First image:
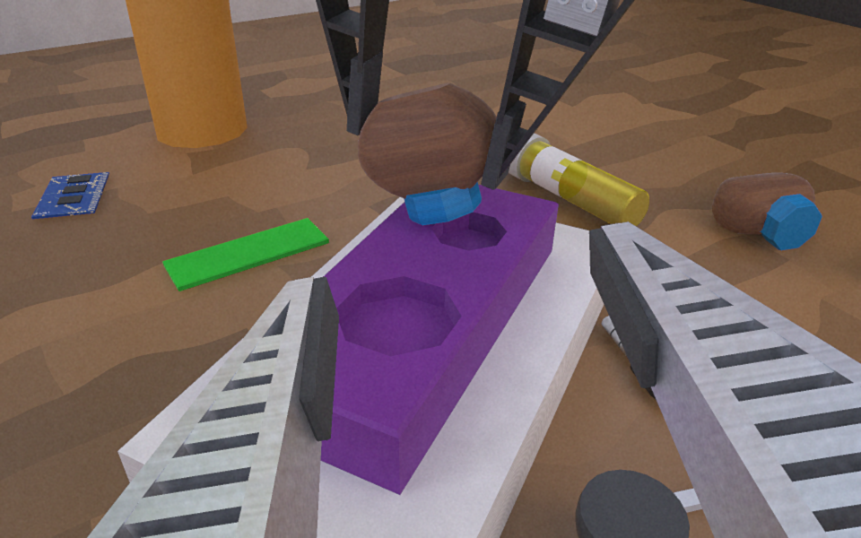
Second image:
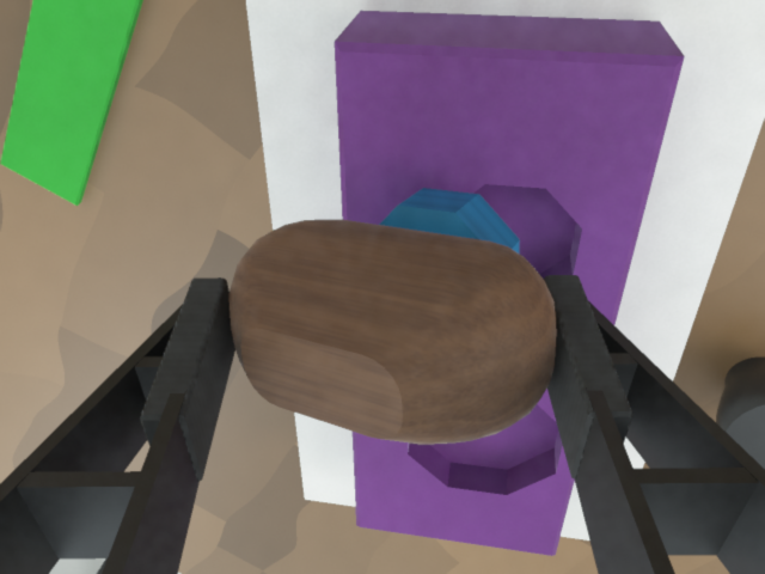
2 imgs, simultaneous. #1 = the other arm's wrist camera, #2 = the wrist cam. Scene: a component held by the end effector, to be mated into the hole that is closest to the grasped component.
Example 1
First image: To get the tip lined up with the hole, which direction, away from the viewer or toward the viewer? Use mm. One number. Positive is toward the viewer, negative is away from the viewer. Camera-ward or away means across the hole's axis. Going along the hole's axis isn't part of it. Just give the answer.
4.8
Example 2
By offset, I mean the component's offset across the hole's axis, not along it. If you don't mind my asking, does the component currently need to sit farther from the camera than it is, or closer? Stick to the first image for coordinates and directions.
closer
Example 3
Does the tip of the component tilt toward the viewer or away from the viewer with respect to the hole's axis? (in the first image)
toward
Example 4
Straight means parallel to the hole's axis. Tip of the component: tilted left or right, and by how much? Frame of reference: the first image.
Right by 16.5°
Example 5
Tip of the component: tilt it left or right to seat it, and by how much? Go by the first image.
Left by 16.5°
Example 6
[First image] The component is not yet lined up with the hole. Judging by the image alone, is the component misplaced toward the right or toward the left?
Toward the left
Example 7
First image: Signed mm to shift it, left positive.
-9.5 mm
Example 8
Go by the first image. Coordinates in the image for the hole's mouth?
(468, 229)
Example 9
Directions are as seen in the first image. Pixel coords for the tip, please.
(446, 211)
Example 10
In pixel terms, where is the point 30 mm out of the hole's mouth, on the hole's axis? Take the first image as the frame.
(472, 162)
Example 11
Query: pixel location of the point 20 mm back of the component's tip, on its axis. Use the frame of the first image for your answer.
(433, 164)
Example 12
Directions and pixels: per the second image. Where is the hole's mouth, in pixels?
(507, 247)
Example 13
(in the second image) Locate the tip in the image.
(455, 254)
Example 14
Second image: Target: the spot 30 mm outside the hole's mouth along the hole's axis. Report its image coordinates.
(505, 338)
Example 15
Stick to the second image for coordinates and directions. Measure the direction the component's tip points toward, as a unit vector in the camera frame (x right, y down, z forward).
[0.50, -0.42, 0.75]
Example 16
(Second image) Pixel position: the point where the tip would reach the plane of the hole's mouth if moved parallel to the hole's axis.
(457, 240)
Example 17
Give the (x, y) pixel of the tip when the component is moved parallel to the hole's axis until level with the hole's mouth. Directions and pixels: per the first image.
(446, 223)
